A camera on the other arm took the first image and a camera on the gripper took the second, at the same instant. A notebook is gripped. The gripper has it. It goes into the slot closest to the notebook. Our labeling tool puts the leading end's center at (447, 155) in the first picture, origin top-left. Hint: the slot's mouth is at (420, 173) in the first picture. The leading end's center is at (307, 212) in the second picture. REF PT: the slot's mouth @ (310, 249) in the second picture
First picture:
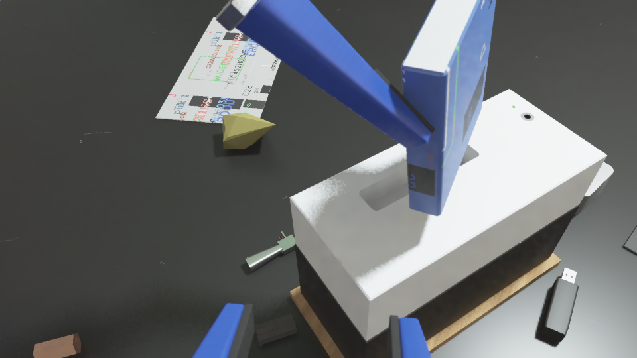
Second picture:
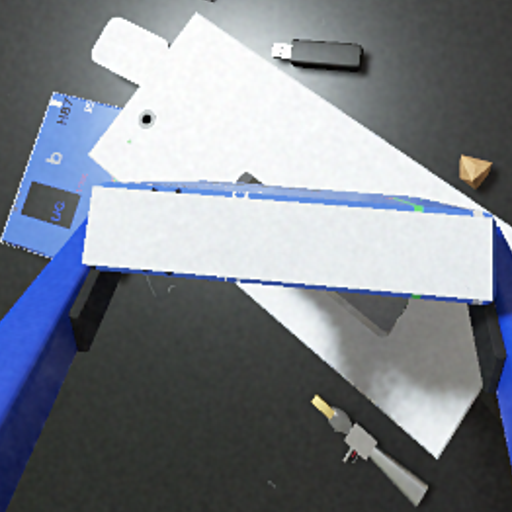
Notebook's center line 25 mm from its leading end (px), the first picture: (449, 123)
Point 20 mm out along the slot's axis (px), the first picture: (425, 147)
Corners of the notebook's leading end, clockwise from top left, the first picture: (455, 102), (480, 107), (438, 217), (410, 209)
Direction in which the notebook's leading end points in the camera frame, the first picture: [0.18, 0.57, 0.80]
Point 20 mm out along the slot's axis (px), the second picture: (298, 250)
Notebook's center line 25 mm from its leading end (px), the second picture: (304, 217)
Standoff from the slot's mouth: 21.1 mm
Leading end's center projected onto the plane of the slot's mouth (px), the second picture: (318, 214)
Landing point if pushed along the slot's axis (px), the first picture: (441, 182)

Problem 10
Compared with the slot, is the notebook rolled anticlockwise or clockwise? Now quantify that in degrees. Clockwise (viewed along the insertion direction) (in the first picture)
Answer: 31.6 degrees anticlockwise

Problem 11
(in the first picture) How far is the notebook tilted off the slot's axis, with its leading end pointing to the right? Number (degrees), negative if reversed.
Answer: 5.9

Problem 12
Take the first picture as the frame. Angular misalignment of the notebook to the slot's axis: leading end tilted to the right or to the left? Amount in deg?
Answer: 5.9 degrees right

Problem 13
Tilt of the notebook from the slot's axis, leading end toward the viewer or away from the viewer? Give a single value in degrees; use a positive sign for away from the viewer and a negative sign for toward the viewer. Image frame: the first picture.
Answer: 8.5

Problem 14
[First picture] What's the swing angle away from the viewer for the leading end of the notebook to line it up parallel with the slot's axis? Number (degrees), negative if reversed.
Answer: -8.5

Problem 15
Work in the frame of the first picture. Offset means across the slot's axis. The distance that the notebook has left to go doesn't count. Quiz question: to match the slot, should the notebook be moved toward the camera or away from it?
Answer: Away from it

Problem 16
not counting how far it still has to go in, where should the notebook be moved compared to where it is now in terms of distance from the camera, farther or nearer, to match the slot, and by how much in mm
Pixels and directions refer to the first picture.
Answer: farther, 4.2 mm

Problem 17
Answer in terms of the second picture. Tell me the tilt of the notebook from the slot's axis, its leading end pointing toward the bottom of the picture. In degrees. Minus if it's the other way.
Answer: -5.2
